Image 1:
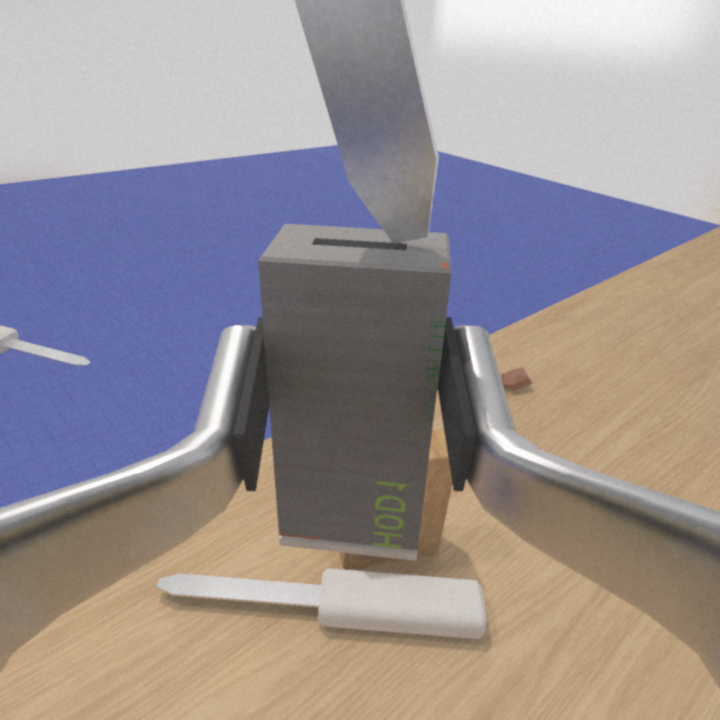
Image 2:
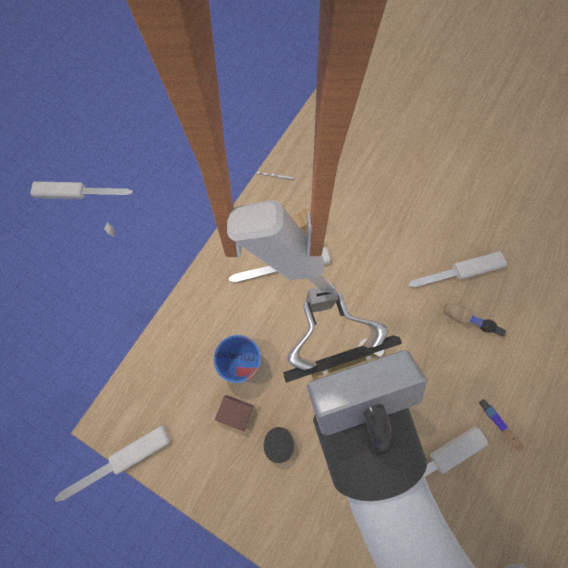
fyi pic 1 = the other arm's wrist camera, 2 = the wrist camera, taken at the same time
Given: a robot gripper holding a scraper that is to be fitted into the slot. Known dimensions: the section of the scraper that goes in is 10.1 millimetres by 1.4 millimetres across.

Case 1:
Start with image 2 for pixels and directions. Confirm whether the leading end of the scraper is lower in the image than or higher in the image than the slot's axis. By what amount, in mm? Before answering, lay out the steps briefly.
Tip at [330, 291], slot at [323, 293]
Gap along the axis ≈ 0.8 mm
Pushed straight in, it lands at [330, 292]
Its miss has a component of 1.8 px up in the image
Scale that way ≈ 1.27 px/mm
Offset = 1.8 / 1.27 = 1.4 mm
So: Higher, 1.4 mm

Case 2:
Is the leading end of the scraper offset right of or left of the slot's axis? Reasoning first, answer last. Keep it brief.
Tip at [330, 291], slot at [323, 293]
Gap along the axis ≈ 0.8 mm
Pushed straight in, it lands at [330, 292]
Its miss has a component of 7.4 px right
Scale that way ≈ 1.3 px/mm
Offset = 7.4 / 1.3 = 5.7 mm
So: Right

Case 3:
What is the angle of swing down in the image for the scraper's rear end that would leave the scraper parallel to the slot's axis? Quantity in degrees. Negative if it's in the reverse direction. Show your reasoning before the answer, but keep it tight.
Tip at [330, 291]
50 mm back along its center line: [314, 276]
If it were straight, that would be at [340, 274]
The difference has a component of 1.1 px down in the image
At about 1.54 px/mm, that's 1.1 / 1.54 = 0.7 mm
Its rear end leans asin(0.7 / 50) = 1° that way, so its tip points up in the image
So: -1

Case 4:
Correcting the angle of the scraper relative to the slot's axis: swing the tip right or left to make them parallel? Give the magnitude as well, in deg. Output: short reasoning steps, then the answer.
Tip at [330, 291]
50 mm back along its center line: [314, 276]
If it were straight, that would be at [340, 274]
The difference has a component of 25.8 px left
At about 1.6 px/mm, that's 25.8 / 1.6 = 16.1 mm
Its rear end leans asin(16.1 / 50) = 19° that way, so its tip points right
So: Left, 19°

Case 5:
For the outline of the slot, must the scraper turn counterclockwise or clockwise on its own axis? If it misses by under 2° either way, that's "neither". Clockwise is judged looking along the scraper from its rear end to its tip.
Counterclockwise

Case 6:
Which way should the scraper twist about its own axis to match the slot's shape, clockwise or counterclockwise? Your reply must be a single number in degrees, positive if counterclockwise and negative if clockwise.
11
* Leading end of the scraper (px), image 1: [410, 239]
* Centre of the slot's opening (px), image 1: [359, 244]
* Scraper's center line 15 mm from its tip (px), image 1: [374, 101]
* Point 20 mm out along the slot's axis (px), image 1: [365, 46]
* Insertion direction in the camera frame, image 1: [-0.02, 0.85, 0.53]
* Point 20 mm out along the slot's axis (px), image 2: [326, 287]
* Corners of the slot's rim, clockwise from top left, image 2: [316, 293], [329, 291], [330, 294], [316, 296]
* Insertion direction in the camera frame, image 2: [0.01, 0.24, 0.97]
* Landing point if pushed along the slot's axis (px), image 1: [410, 246]
